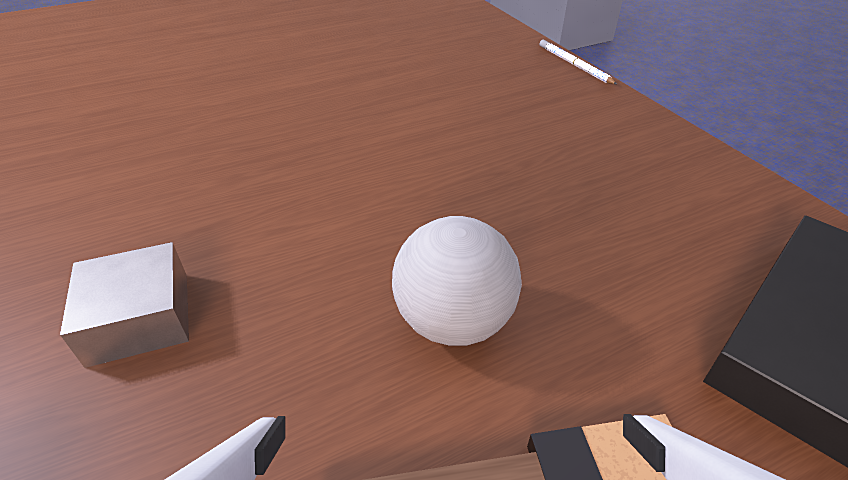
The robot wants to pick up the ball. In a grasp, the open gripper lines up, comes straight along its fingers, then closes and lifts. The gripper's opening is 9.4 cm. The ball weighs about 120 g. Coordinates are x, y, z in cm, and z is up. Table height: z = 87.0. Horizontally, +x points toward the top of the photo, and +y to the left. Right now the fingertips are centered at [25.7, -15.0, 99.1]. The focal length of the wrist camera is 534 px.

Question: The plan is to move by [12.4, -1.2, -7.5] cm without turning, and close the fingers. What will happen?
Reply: It's held firmly, and lifts cleanly.

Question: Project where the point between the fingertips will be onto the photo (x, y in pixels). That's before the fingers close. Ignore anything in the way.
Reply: [461, 282]

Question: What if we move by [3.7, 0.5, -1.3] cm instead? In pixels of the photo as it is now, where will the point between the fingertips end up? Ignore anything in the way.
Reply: [432, 345]

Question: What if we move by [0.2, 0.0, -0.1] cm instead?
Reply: [453, 422]
